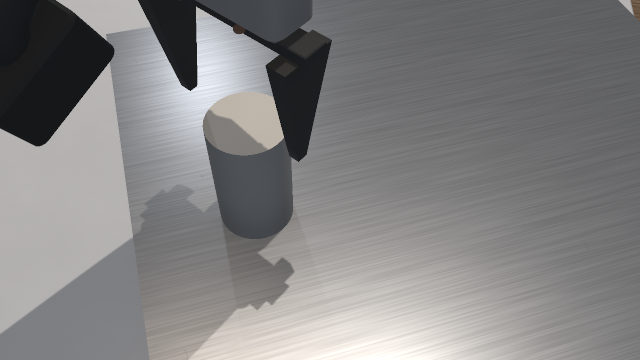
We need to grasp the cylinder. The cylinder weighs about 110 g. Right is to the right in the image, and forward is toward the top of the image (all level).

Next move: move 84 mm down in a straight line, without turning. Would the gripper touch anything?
Yes.
